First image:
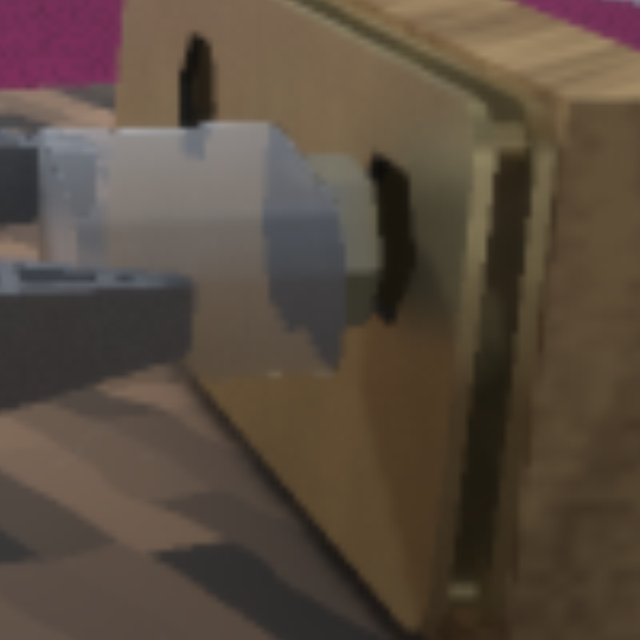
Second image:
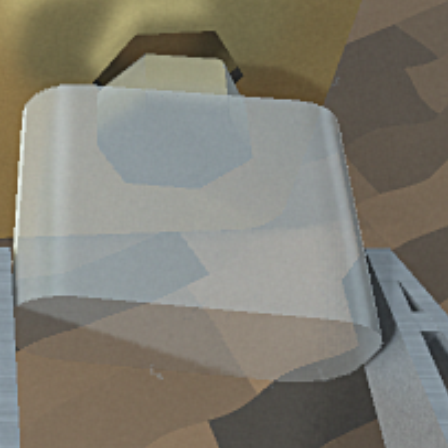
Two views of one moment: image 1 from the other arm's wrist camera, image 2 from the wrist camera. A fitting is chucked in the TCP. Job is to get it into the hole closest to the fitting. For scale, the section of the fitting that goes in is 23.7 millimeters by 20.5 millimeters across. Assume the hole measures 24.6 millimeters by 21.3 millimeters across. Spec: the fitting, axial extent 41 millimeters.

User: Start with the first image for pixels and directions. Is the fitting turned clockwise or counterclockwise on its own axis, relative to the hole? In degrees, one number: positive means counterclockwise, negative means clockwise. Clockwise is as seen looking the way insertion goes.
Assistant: -4
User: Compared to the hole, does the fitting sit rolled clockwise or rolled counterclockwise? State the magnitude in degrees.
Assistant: clockwise, 4°
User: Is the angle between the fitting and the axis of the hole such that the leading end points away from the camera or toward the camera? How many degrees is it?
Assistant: toward, 7°
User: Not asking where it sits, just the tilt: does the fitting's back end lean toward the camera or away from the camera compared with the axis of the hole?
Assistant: away
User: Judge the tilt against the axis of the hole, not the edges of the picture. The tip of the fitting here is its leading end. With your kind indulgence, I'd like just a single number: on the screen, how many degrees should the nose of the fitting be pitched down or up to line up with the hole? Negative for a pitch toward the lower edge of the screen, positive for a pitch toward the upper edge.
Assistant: -3°
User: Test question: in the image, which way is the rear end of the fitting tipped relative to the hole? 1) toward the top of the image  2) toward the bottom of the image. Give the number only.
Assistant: 2
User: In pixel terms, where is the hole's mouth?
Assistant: (383, 237)
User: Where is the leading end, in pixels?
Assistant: (360, 238)
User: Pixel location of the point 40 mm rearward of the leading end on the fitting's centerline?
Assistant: (65, 253)
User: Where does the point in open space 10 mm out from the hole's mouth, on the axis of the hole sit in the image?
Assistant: (313, 237)
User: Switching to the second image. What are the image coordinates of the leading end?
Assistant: (170, 94)
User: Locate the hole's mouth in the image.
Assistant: (167, 79)
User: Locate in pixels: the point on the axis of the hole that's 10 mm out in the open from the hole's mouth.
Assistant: (177, 126)
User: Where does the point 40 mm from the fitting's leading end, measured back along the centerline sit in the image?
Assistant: (185, 332)
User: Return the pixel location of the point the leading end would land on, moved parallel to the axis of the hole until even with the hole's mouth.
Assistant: (167, 80)
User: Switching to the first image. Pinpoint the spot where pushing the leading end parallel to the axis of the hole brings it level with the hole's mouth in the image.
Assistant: (382, 239)
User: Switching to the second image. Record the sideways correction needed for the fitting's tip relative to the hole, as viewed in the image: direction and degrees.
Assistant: Left, 7°
